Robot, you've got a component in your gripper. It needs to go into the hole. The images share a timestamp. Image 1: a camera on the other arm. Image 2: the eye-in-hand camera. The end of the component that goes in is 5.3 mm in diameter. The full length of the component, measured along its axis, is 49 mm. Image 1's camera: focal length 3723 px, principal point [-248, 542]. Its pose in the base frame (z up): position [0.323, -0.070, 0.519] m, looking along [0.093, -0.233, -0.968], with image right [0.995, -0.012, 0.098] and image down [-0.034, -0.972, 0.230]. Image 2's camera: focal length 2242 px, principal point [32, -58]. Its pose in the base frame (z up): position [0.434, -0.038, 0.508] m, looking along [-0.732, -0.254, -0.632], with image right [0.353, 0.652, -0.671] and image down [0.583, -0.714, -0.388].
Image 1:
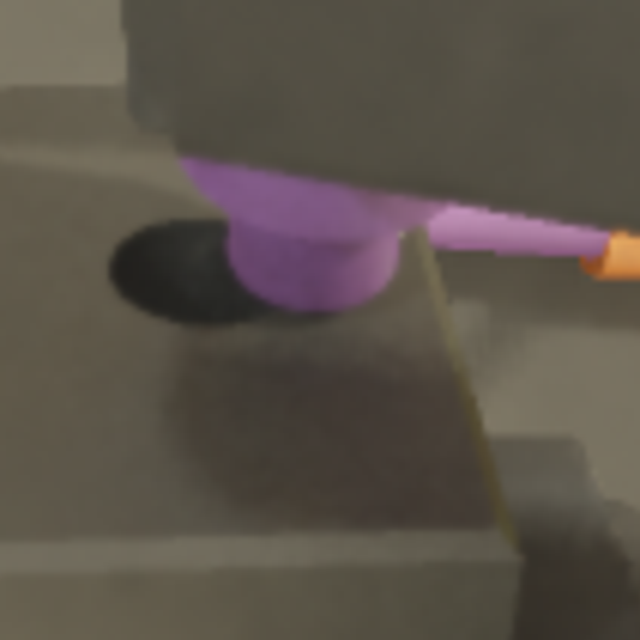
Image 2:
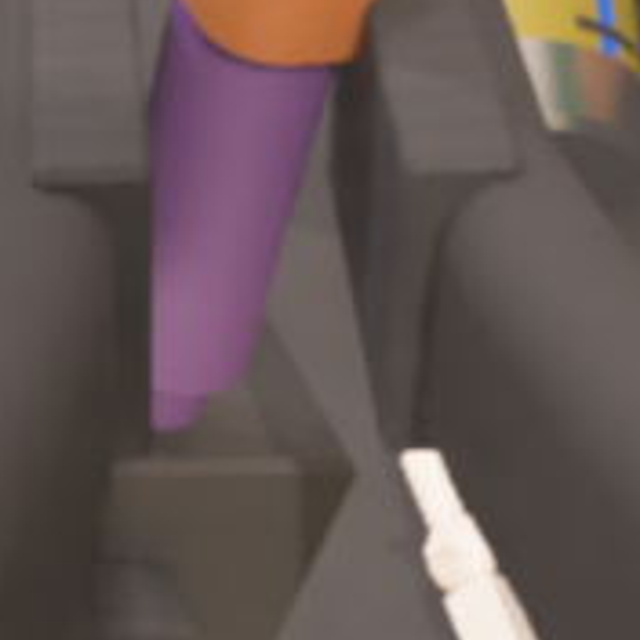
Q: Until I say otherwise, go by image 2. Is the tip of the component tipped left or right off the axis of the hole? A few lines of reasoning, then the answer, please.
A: Tip at [157, 400]
20 mm back along its center line: [223, 144]
If it were straight, that would be at [266, 144]
The difference has a component of 39.0 px left
At about 17.47 px/mm, that's 39.0 / 17.47 = 2.2 mm
Its back end leans asin(2.2 / 20) = 6° that way, so its tip points right
Final answer: Right
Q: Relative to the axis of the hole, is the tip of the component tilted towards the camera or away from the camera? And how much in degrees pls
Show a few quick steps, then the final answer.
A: Tip at [157, 400]
20 mm back along its center line: [223, 144]
If it were straight, that would be at [266, 144]
The difference has a component of 13.9 px towards the camera
At about 8.73 px/mm, that's 13.9 / 8.73 = 1.6 mm
Its back end leans asin(1.6 / 20) = 5° that way, so its tip points away from the camera
Final answer: Away, 5°
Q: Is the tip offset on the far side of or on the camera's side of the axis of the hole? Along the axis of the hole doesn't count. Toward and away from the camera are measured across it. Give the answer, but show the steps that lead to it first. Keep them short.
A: Image 2: tip at [157, 400], hole at [150, 379]
Image 1: tip at [311, 257], hole at [203, 271]
Let g be the gap along the axis, d the offset away from image 2's camera, and s the offset to the right in image 2
s ≈ 0.9 mm
In image 2 it looks -1.0 mm out along the axis: 0.8 g + 0.6 d = -1.0
In image 1 it looks 3.4 mm across the axis (right is positive): -0.89 d + 0.45 s = 3.4
Solving: g = 1.3 mm, d = -3.4 mm
Final answer: Camera's side
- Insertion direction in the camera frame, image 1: [0.02, 0.78, 0.62]
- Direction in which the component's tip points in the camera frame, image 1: [0.02, 0.69, 0.73]
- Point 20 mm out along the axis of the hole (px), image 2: [255, 128]
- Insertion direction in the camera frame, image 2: [-0.29, 0.84, 0.46]
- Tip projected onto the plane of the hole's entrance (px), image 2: [151, 414]
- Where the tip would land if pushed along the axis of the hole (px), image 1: [308, 288]
